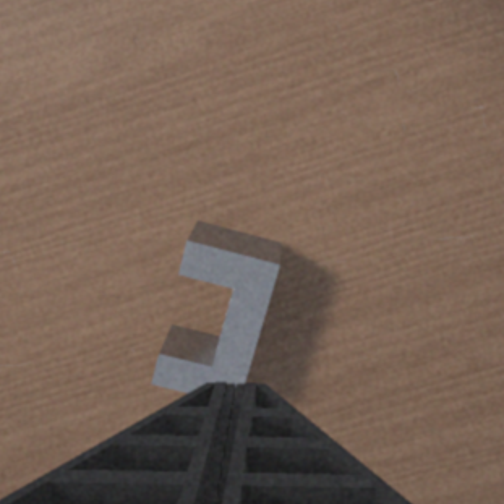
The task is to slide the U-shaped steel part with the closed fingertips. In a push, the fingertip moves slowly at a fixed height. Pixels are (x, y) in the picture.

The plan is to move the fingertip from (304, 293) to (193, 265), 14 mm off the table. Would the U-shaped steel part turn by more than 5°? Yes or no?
Yes

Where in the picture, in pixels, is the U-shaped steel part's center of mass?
(226, 314)

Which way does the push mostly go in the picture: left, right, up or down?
left
